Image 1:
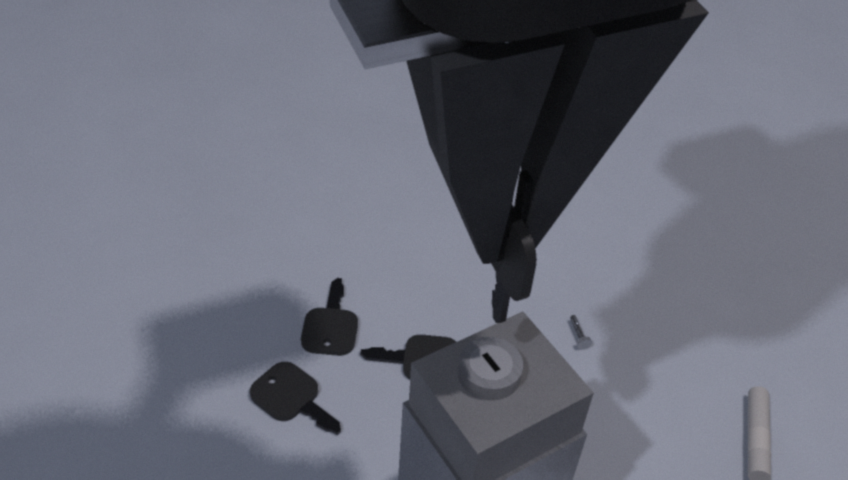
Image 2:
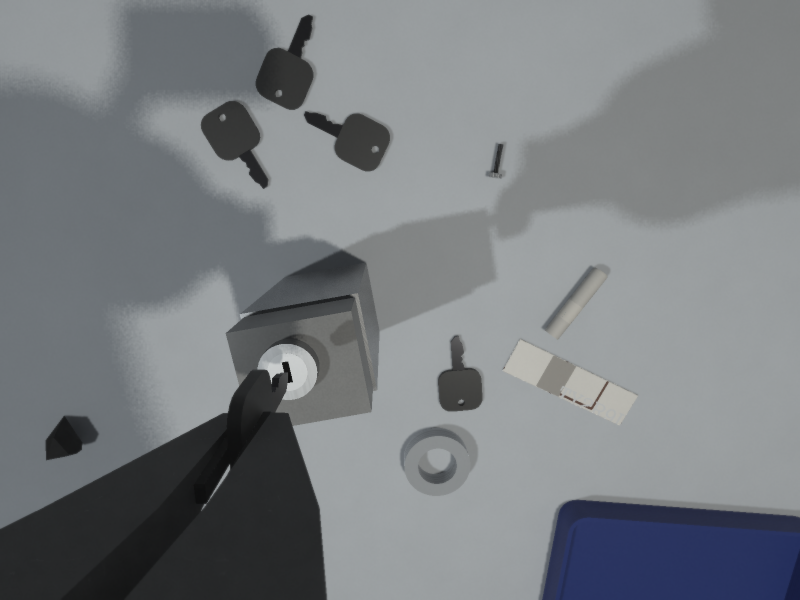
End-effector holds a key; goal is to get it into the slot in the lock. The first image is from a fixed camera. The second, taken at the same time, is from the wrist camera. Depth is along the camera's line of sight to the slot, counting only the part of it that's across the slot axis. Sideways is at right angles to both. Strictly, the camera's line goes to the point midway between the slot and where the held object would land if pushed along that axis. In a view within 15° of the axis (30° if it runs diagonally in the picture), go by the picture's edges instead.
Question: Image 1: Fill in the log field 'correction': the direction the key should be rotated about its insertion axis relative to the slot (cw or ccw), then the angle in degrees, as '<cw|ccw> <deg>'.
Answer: ccw 9.9
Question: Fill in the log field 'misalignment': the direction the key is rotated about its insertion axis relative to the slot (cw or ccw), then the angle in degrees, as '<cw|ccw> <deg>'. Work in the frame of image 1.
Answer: cw 9.9
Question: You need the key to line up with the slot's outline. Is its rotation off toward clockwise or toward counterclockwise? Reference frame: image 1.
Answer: It's off toward clockwise.
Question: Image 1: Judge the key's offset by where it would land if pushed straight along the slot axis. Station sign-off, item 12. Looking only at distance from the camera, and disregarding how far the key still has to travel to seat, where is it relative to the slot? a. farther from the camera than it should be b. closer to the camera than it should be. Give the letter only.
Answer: a
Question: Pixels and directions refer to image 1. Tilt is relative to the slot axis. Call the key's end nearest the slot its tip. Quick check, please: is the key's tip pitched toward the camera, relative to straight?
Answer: No
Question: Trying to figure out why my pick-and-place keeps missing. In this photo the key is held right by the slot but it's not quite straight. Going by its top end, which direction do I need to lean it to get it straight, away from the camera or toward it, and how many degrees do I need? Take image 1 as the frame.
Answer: Away from the camera, 2.8°
